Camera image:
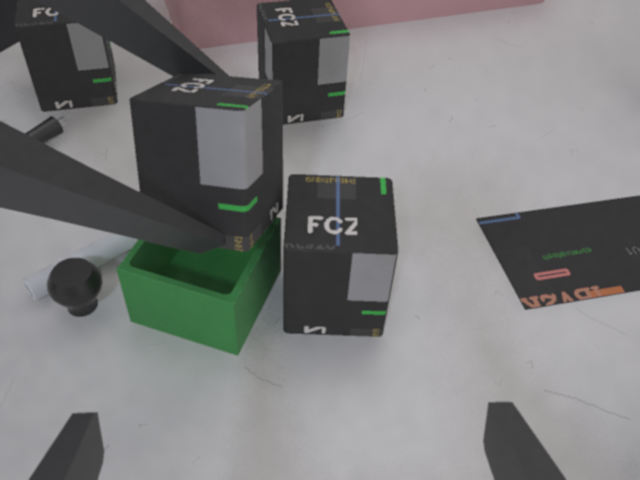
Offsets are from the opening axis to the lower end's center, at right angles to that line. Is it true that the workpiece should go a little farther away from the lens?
No
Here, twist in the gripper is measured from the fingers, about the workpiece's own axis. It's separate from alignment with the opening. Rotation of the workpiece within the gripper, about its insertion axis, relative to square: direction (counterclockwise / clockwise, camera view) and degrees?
clockwise, 19°
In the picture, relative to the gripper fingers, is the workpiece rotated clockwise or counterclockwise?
It's rotated clockwise.
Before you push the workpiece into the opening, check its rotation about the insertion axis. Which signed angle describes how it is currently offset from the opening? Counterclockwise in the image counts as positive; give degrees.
+3°
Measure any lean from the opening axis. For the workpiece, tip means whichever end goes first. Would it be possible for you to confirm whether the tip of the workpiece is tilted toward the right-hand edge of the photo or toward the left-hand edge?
It is tilted toward the left-hand edge.
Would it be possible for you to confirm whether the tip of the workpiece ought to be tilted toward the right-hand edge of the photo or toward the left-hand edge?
It ought to be tilted toward the right-hand edge.
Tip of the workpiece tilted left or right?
Left
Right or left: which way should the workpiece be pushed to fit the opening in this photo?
It should be pushed to the left.
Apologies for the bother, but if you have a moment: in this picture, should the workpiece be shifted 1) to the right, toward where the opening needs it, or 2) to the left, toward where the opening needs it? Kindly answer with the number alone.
2
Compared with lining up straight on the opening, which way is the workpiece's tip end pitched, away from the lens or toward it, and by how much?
Toward the lens, 20°
